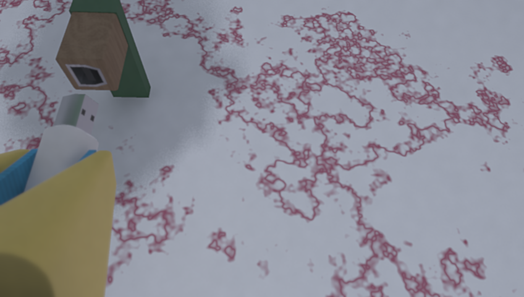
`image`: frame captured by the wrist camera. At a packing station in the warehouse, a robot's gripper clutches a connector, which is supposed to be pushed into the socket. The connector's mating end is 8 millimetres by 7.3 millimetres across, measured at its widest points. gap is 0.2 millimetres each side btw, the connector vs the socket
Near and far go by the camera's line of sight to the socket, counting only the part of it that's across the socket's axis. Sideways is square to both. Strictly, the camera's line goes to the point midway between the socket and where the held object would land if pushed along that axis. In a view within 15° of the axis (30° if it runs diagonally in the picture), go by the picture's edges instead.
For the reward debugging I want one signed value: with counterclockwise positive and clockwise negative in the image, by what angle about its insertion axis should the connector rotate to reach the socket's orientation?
-22°
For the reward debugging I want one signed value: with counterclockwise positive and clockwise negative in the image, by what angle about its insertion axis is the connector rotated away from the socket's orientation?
22°
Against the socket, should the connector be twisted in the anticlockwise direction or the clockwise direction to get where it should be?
clockwise
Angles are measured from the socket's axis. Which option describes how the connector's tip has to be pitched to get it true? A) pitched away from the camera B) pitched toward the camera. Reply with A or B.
A
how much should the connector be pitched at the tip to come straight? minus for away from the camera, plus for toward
-3°
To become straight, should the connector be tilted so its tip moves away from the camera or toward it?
It should be tilted so its tip moves away from the camera.
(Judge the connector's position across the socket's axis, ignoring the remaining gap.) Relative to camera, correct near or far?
Near
